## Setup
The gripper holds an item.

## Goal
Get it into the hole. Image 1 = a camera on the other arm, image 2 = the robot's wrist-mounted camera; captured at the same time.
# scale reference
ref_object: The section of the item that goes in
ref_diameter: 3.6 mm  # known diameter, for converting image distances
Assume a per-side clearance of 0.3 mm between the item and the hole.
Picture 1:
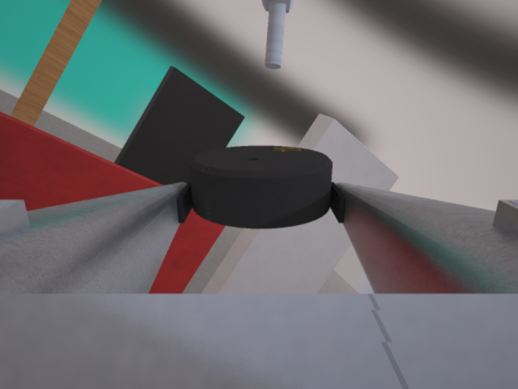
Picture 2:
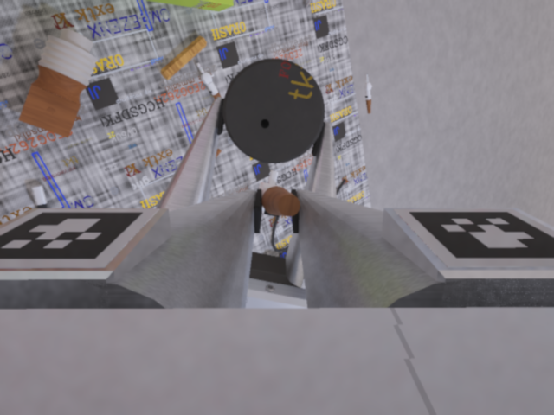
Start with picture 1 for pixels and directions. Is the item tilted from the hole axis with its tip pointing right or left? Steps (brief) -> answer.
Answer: Tip at [272, 66]
10 mm back along its center line: [276, 19]
If it were straight, that would be at [273, 14]
The difference has a component of 3.7 px right
At about 4.73 px/mm, that's 3.7 / 4.73 = 0.8 mm
Its tail end leans asin(0.8 / 10) = 5° that way, so its tip points left
So: left
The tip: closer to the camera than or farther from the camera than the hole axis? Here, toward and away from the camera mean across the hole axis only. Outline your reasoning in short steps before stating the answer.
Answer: Tip at [272, 66], hole at [251, 159]
Gap along the axis ≈ 25.6 mm
Pushed straight in, it lands at [271, 180]
Its miss has a component of 21.1 px closer to the camera
Scale that way ≈ 0.82 px/mm
Offset = 21.1 / 0.82 = 25.7 mm
So: closer
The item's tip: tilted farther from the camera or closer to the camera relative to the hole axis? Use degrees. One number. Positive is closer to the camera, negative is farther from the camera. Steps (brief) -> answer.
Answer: If it were straight, the item would be seen about 94° from end-on
It's seen about 110° from end-on
Its tail end leans 110 - 94 = 16° farther from the camera, so its tip points closer to the camera
So: 16
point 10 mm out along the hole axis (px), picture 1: [251, 126]
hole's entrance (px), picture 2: [264, 123]
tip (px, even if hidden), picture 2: [263, 195]
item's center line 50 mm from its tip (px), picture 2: [281, 202]
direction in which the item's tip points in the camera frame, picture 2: [-0.14, -0.08, 0.99]
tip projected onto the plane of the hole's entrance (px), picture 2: [265, 180]
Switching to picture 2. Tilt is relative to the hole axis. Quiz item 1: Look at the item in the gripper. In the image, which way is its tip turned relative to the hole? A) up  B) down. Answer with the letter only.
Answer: B
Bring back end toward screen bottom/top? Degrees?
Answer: Toward screen bottom, 15°
